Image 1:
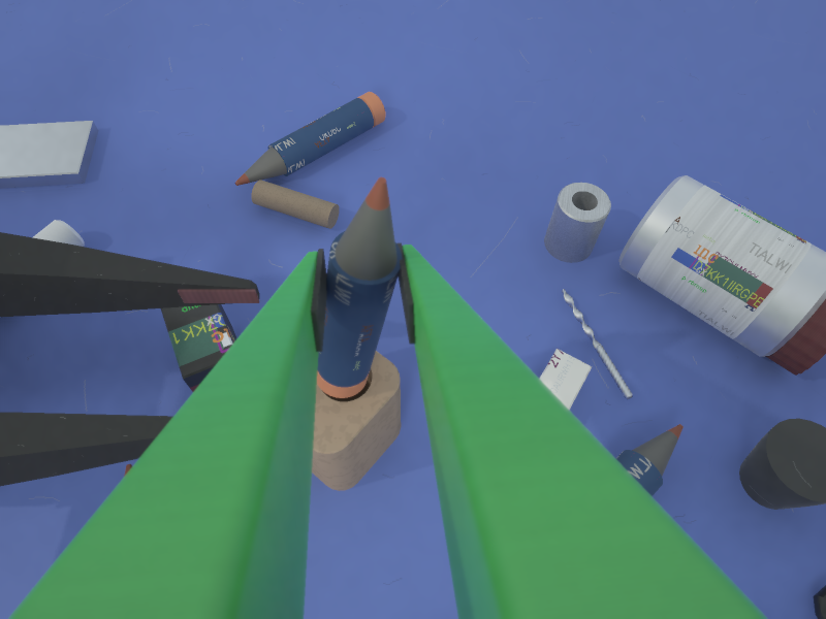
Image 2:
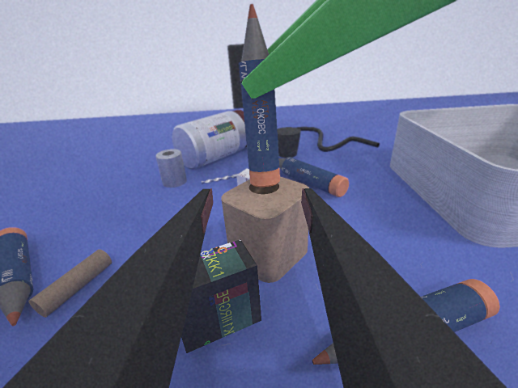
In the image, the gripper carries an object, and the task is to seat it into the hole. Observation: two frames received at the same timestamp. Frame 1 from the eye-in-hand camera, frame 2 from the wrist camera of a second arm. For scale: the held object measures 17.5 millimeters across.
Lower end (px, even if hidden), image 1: [341, 375]
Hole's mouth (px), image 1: [345, 376]
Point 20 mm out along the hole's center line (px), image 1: [339, 349]
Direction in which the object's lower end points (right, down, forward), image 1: [-0.19, 0.54, 0.82]
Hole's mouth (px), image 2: [264, 186]
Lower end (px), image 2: [265, 182]
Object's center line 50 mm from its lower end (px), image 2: [258, 91]
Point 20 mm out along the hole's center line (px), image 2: [262, 155]
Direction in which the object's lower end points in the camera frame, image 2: [0.08, 0.94, 0.33]
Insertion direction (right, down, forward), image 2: [0.06, 0.87, 0.50]
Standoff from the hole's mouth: 3 mm
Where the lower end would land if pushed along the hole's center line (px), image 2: [265, 187]
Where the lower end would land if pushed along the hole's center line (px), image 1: [341, 379]
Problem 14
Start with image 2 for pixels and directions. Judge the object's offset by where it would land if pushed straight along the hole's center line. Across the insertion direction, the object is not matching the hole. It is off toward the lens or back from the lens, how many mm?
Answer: Toward the lens, 1 mm.
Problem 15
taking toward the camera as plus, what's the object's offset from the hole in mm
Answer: +1 mm
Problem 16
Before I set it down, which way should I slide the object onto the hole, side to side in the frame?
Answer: Left
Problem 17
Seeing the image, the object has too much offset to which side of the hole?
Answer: The right
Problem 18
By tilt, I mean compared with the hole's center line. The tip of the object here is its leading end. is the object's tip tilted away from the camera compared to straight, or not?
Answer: no
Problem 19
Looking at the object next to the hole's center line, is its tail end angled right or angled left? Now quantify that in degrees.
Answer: Left, 1°
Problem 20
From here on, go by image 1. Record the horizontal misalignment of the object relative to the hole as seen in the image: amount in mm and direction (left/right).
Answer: 1 mm left
